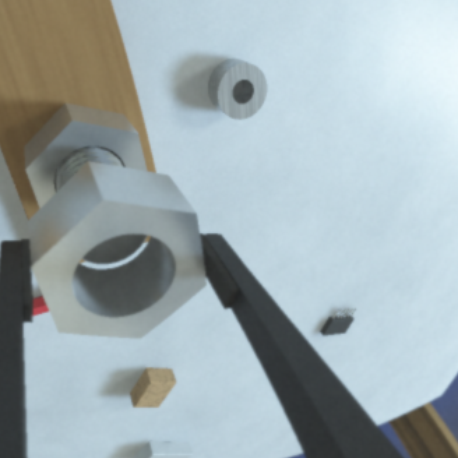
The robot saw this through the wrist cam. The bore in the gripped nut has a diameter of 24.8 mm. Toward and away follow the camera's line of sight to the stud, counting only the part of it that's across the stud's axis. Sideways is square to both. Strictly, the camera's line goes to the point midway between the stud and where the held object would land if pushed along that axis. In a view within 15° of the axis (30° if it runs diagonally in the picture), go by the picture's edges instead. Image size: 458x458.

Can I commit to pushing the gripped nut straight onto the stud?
Yes. It's lined up and straight, so push it straight on.
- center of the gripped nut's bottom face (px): (108, 232)
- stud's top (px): (109, 231)
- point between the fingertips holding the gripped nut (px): (114, 246)
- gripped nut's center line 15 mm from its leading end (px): (120, 264)
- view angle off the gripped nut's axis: 35°
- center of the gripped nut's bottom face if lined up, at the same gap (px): (109, 232)
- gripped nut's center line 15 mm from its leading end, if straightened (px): (120, 264)
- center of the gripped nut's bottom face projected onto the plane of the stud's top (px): (108, 231)
